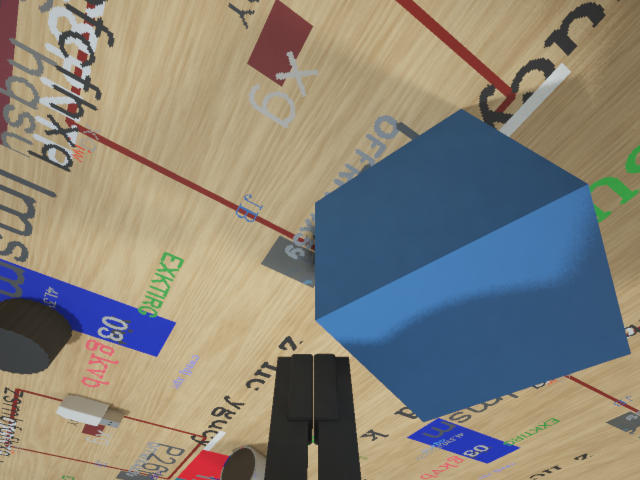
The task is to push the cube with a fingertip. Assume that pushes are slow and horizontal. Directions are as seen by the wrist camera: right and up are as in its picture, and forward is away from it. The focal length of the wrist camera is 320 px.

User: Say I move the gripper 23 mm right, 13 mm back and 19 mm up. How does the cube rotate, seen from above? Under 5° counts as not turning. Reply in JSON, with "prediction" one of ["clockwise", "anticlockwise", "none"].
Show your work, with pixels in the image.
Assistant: The push goes from (313, 367) to (389, 320).
In the image, it goes mostly right.
The center of mass is at (442, 263). Projected to the push's height, it's at (468, 312).
The push's line passes above the center of mass.
Pushing right, above the center of mass, turns it clockwise.
Answer: {"prediction": "clockwise"}

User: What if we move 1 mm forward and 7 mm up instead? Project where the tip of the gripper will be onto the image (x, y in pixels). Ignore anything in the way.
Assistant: (313, 345)

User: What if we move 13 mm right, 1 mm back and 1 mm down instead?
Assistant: (352, 373)

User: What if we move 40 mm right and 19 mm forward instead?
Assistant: (414, 347)
